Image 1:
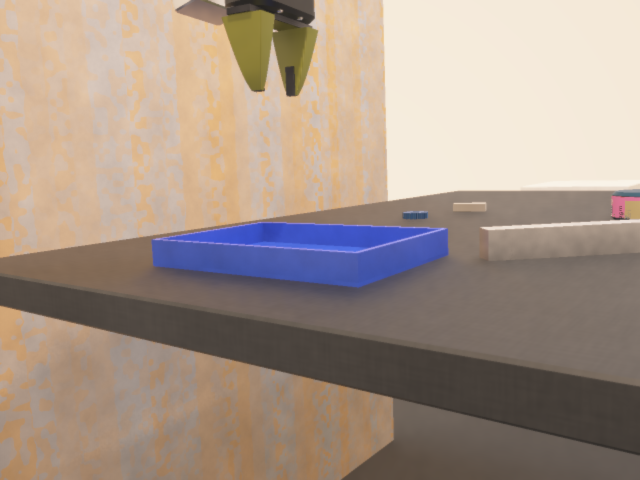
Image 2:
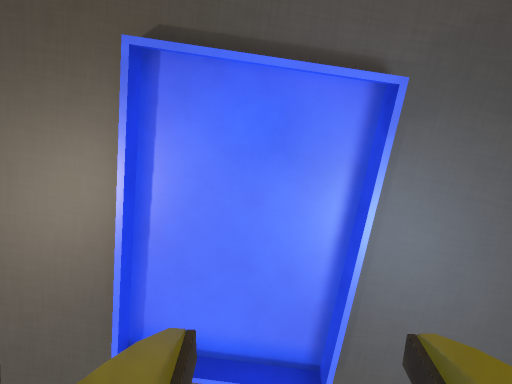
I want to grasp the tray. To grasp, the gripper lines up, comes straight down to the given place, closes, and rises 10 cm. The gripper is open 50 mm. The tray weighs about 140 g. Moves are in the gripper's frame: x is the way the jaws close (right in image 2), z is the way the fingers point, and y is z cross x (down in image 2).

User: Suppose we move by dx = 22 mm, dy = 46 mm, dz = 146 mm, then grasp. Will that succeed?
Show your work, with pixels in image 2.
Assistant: Open fingertips: (270, 251) and (345, 253)
Their height above the table: 0 mm
Way in: a finger hits the tray at (357, 264).
Answer: No
